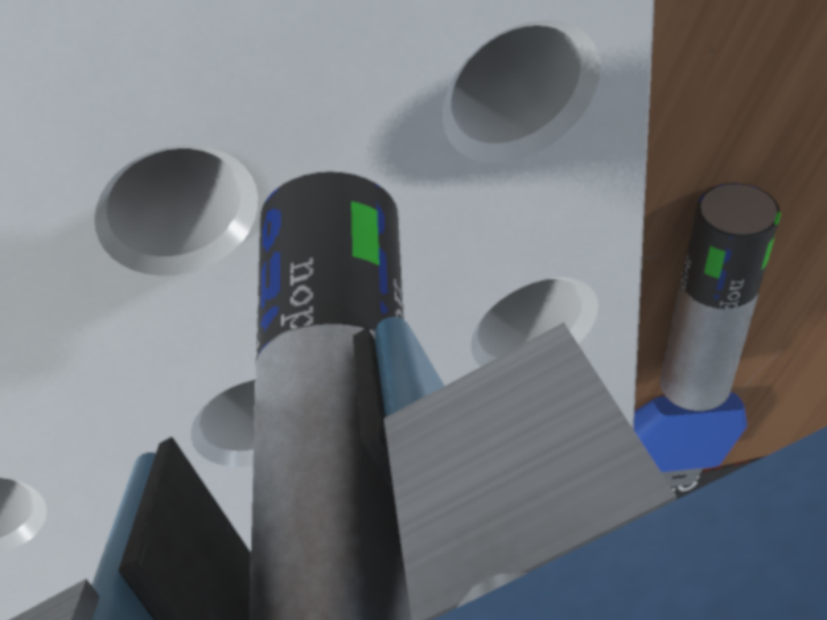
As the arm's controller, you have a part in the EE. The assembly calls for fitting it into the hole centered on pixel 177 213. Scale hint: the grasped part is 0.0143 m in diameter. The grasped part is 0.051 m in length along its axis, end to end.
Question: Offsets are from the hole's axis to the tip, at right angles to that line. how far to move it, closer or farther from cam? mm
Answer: farther, 1.5 mm
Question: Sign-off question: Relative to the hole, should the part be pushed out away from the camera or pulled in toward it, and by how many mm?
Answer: Out away from the camera, 1.5 mm
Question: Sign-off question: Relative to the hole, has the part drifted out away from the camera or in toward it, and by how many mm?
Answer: In toward the camera, 1.5 mm
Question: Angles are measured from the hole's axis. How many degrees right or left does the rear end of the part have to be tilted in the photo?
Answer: 17° right.
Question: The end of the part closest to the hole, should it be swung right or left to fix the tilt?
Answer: It should be swung left.
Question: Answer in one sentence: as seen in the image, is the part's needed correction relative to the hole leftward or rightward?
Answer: Its needed correction is leftward.
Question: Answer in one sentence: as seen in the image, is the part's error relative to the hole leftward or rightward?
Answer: Its error is rightward.
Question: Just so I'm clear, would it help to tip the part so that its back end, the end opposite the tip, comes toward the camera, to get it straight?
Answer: Yes
